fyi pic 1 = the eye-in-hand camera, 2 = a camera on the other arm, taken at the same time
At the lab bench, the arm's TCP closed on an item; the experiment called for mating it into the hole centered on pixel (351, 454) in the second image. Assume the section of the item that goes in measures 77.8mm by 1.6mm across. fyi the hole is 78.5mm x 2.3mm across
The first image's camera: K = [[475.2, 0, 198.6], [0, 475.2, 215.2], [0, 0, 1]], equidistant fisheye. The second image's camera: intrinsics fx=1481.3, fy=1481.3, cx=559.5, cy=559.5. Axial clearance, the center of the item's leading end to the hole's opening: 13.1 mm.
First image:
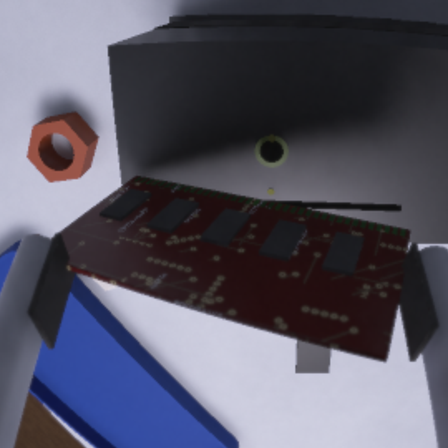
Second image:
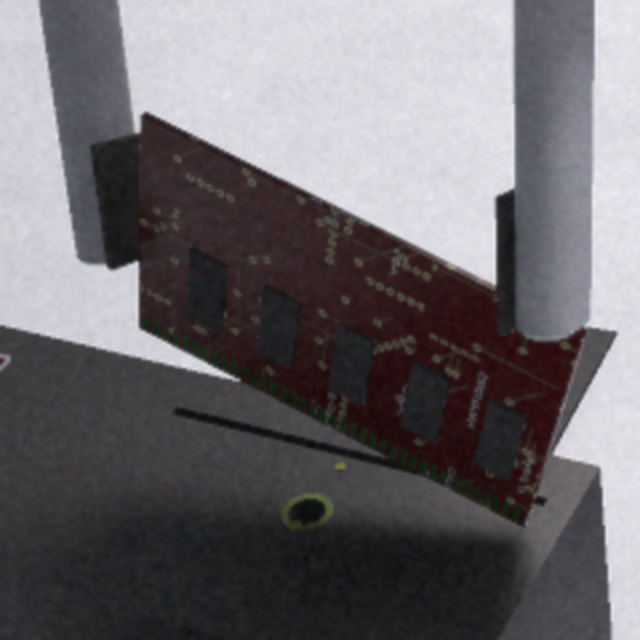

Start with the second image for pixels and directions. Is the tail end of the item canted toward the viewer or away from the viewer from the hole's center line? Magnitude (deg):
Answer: 9° toward
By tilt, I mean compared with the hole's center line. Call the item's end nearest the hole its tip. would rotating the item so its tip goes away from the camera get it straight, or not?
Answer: no
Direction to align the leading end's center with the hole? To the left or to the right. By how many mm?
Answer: 2.5 mm right
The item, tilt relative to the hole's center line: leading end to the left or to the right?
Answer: Left
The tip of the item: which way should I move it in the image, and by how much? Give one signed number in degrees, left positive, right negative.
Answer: -15°
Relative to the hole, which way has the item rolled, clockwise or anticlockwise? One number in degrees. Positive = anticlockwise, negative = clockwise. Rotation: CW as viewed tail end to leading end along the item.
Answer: -2
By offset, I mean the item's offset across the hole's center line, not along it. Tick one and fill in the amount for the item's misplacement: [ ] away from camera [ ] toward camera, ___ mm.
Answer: Toward camera, 6.5 mm
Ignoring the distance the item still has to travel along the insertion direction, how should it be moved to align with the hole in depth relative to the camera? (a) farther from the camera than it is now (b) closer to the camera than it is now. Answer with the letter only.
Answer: a
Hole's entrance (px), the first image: x=270, y=203
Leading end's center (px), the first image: x=262, y=201
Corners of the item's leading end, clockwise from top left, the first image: x=141, y=175, x=404, y=228, x=402, y=233, x=141, y=180
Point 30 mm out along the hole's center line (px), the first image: x=267, y=257
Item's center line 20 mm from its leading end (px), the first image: x=233, y=239
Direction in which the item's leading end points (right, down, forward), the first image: [0.44, -0.45, 0.78]
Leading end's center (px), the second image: x=329, y=424
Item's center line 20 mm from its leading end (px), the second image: x=342, y=340
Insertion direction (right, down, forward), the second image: [0.07, 0.70, 0.71]
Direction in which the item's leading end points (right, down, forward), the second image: [-0.22, 0.62, 0.75]
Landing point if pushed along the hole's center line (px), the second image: x=343, y=479
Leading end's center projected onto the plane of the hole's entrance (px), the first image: x=264, y=182
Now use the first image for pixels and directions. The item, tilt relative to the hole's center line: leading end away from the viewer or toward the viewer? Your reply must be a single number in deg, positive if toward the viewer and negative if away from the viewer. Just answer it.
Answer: 3
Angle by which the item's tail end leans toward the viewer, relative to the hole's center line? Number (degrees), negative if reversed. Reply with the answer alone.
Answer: -3
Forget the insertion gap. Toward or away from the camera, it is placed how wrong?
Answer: Too much toward the camera
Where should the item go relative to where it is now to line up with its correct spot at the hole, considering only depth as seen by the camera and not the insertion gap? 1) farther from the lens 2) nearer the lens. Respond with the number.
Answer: 1
